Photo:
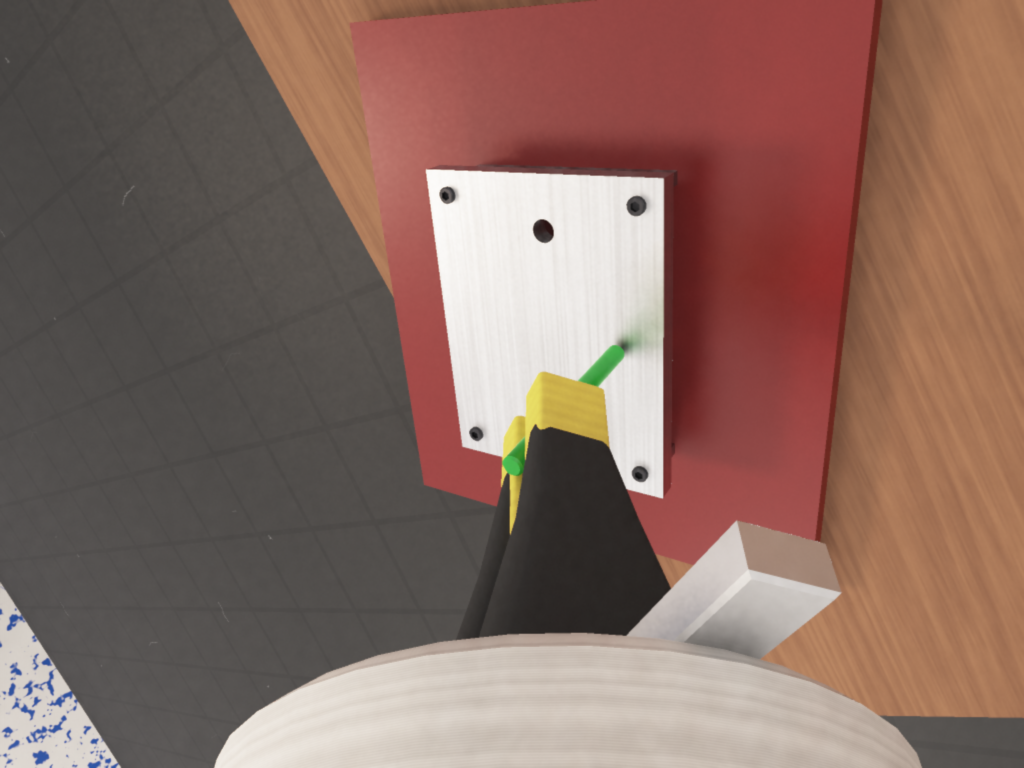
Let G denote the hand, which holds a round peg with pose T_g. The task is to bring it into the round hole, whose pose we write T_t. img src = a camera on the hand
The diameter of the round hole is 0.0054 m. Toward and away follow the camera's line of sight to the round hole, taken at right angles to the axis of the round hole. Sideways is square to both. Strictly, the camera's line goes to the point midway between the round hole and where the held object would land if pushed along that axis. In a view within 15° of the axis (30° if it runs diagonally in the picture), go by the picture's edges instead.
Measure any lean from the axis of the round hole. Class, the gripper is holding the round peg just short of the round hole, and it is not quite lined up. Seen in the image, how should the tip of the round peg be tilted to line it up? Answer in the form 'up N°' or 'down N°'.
down 3°
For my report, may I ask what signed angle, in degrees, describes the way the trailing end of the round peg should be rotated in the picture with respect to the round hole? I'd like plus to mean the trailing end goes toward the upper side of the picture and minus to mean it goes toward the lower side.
+3°
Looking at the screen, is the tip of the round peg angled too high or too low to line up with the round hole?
Too high
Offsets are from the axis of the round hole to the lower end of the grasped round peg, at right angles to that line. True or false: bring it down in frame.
False
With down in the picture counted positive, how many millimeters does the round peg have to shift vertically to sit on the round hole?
-30.8 mm
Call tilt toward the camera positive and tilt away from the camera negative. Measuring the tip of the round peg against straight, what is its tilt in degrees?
-2°
